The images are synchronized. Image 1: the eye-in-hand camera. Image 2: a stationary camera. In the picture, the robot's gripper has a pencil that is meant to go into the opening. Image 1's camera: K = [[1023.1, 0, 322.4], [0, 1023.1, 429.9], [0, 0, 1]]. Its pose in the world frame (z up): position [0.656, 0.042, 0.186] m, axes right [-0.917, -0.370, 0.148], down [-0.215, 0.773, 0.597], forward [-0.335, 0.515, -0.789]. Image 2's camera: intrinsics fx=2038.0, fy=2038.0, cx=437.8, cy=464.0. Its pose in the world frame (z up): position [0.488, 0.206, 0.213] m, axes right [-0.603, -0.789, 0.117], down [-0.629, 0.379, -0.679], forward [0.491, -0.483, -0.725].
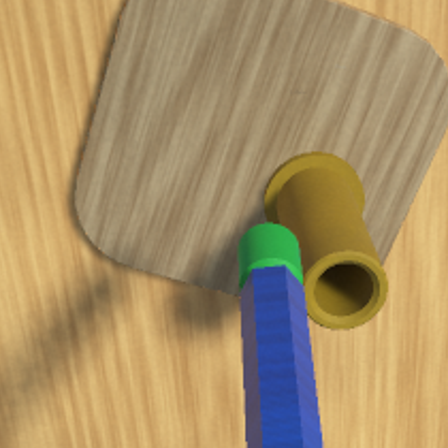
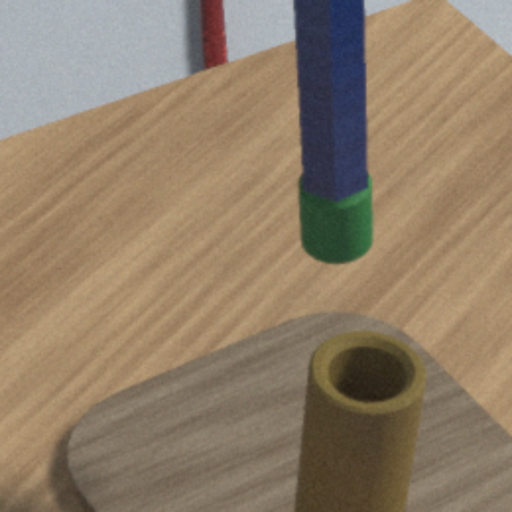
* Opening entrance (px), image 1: (344, 292)
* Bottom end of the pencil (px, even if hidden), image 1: (268, 245)
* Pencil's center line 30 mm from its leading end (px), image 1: (280, 392)
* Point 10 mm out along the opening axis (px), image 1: (356, 329)
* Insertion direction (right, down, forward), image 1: [-0.15, -0.60, 0.79]
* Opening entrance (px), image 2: (368, 369)
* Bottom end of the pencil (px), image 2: (337, 245)
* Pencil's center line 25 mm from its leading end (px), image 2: (331, 67)
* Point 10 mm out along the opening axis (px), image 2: (376, 301)
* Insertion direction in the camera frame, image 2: [-0.12, 0.68, 0.72]
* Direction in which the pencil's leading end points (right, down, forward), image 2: [-0.01, 0.65, 0.76]
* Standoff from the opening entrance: 4.4 mm
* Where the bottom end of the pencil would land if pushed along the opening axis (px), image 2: (334, 275)
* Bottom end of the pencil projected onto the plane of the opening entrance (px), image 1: (264, 230)

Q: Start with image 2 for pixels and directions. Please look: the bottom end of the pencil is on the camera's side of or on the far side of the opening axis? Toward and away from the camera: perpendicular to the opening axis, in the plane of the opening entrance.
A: Far side

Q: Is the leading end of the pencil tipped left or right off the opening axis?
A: Right

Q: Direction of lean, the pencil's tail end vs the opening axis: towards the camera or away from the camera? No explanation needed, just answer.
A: Towards

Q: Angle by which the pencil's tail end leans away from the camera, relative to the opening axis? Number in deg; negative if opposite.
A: -3
